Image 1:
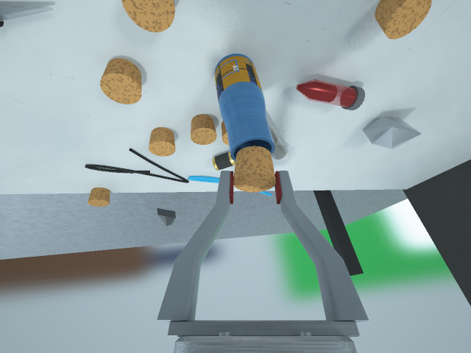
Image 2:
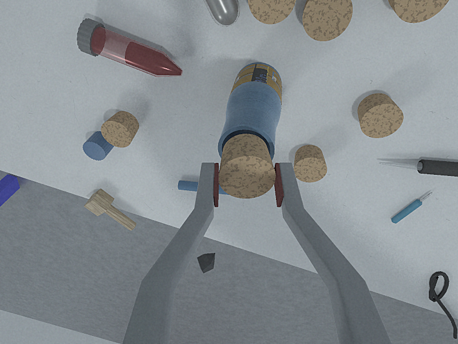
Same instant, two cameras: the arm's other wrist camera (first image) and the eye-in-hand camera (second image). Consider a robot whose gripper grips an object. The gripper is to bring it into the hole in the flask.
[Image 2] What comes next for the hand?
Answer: Tilt the object's back end 9° left, pivoting on its leading end. Move the object 0.1 cm away from the camera. Then slide it straight in.
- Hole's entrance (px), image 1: [252, 152]
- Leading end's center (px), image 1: [253, 156]
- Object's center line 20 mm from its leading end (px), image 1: [254, 178]
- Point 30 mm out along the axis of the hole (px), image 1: [260, 185]
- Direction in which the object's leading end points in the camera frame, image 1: [0.00, -0.88, 0.48]
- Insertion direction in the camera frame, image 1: [-0.16, -0.87, 0.47]
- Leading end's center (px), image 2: [245, 152]
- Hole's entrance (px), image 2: [245, 150]
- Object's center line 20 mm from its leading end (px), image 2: [246, 174]
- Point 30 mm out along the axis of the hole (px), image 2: [239, 182]
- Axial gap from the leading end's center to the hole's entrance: 0.4 cm
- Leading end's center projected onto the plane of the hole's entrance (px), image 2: [245, 149]
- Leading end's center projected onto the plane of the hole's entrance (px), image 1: [252, 152]
